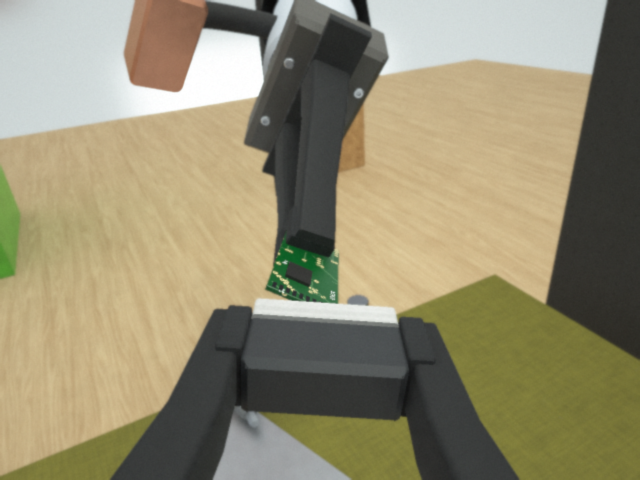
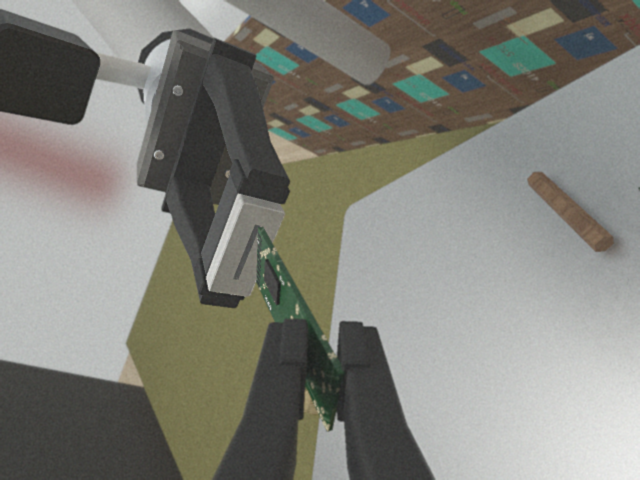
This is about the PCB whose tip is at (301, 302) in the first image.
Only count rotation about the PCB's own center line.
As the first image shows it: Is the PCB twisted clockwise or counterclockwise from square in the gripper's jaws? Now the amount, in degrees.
3° counterclockwise
